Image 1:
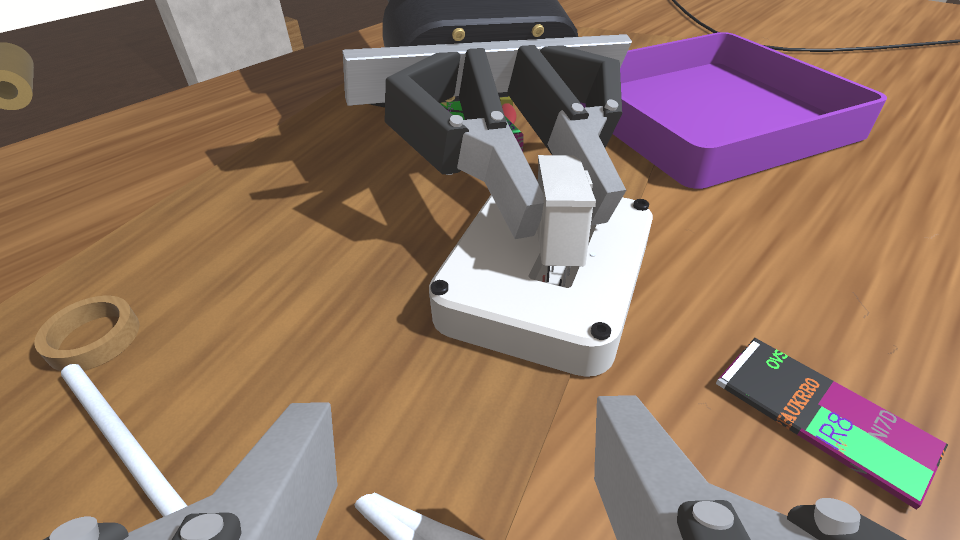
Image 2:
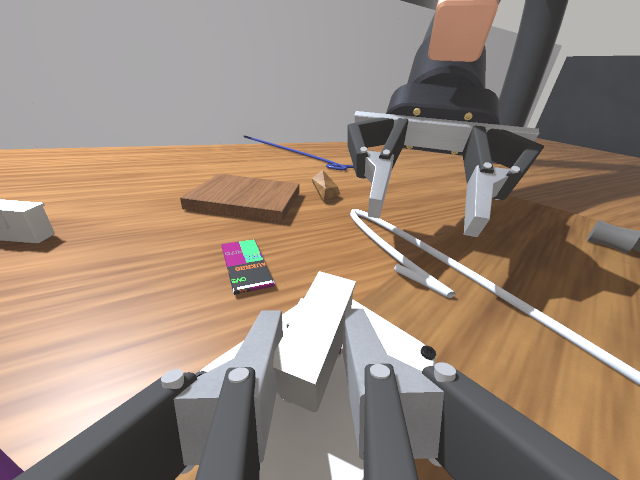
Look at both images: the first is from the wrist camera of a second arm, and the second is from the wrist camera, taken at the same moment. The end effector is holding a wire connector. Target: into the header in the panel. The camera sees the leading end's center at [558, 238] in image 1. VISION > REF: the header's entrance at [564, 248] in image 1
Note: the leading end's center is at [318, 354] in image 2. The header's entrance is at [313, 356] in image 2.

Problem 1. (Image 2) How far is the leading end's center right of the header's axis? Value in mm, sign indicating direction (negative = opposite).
2.0
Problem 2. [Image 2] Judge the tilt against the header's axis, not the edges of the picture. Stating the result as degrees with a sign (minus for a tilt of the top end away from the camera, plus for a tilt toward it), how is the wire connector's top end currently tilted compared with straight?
+9.3°
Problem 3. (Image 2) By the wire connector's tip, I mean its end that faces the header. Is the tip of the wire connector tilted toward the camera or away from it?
away
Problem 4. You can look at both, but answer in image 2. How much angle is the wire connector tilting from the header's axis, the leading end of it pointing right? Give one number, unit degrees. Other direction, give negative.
4.3
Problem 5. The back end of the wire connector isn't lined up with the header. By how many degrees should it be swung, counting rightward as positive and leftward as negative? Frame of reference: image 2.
+4.3°
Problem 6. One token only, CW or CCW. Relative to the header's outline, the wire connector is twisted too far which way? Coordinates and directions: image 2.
CCW
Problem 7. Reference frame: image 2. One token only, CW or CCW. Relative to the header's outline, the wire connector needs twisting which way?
CW
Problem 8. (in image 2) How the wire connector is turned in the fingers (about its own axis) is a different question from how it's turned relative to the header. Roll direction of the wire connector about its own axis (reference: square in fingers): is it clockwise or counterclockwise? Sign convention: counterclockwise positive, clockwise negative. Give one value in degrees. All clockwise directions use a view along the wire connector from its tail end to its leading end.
-22.7
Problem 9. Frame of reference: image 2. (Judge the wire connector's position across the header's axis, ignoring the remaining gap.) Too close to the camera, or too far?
Too close.
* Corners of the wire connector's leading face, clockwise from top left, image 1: [535, 214], [572, 215], [586, 267], [541, 266]
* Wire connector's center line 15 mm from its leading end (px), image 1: [561, 200]
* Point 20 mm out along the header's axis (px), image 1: [569, 202]
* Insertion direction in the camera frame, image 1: [0.03, 0.75, 0.66]
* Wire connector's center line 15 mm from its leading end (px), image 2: [317, 332]
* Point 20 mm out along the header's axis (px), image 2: [316, 320]
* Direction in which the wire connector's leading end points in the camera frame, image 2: [0.01, 0.77, 0.63]
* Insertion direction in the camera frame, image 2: [-0.08, 0.86, 0.51]
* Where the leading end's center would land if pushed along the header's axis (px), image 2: [317, 360]
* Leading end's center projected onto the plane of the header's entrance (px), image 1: [557, 246]
